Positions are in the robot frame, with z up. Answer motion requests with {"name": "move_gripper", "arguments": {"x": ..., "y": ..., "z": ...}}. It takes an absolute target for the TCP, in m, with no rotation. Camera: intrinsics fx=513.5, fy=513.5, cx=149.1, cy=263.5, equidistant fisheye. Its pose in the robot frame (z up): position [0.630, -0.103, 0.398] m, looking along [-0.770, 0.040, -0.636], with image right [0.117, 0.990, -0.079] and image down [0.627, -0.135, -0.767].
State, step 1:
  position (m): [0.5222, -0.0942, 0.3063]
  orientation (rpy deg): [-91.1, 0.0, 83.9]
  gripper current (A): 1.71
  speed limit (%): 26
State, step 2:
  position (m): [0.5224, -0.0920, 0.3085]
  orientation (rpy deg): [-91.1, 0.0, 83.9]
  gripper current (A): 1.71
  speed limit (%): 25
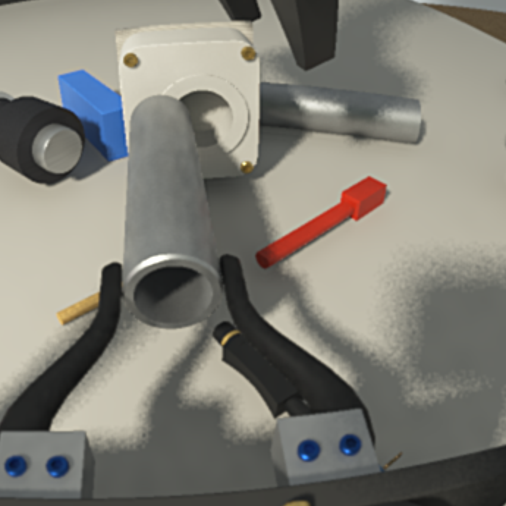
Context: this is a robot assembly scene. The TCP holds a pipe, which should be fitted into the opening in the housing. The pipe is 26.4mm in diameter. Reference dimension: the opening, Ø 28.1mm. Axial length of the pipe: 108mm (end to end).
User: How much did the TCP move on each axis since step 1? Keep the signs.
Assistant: [0.0002, 0.0022, 0.0022]
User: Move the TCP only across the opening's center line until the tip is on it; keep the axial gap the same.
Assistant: {"name": "move_gripper", "arguments": {"x": 0.5243, "y": -0.0740, "z": 0.3069}}
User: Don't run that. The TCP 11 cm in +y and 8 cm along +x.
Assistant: {"name": "move_gripper", "arguments": {"x": 0.6024, "y": 0.0180, "z": 0.3085}}
